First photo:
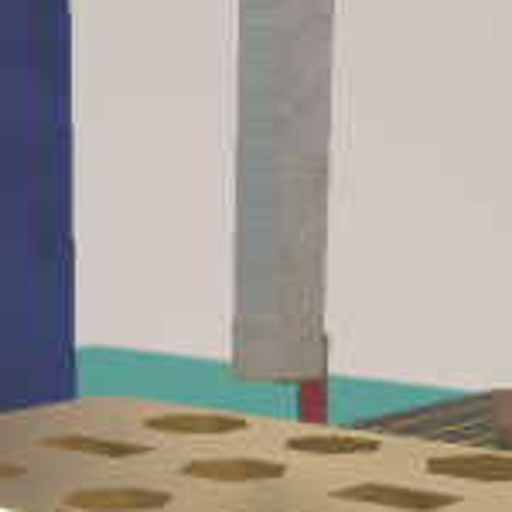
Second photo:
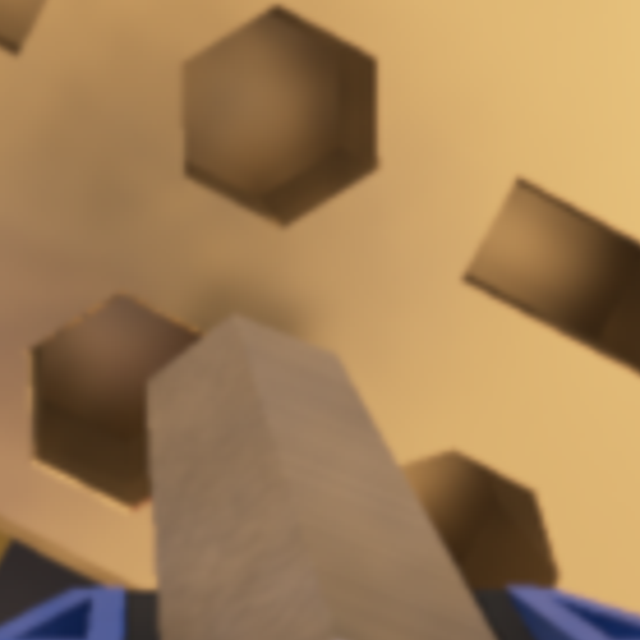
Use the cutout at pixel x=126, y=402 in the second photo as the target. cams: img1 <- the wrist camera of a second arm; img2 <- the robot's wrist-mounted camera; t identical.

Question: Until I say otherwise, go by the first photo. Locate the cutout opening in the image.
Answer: (332, 444)
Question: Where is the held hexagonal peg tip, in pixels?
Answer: (277, 377)
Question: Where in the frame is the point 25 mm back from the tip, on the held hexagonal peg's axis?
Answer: (280, 230)
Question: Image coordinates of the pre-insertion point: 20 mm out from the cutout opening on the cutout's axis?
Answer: (334, 328)
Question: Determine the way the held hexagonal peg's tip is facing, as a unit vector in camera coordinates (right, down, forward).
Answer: [-0.02, 0.98, 0.20]
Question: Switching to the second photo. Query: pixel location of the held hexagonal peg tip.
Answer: (248, 420)
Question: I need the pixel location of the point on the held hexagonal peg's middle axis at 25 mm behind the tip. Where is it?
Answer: (266, 483)
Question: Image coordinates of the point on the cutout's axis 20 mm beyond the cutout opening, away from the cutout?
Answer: (129, 443)
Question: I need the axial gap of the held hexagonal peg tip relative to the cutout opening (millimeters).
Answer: 11.4
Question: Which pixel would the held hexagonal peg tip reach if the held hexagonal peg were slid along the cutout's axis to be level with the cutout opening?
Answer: (240, 398)
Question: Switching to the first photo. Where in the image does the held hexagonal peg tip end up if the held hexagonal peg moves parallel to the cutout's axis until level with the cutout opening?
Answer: (276, 442)
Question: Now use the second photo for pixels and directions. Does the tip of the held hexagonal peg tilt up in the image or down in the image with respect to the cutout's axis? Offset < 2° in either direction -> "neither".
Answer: neither
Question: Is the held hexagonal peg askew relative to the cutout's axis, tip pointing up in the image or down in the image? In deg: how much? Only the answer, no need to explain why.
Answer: 1° up
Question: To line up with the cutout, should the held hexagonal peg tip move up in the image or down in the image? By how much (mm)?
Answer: 0.4 mm down
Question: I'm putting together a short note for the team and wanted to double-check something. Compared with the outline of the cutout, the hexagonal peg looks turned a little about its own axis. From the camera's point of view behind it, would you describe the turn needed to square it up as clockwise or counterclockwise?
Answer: Clockwise
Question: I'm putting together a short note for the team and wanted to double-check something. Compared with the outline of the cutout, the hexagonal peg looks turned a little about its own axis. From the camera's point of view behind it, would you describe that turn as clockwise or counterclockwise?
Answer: Counterclockwise
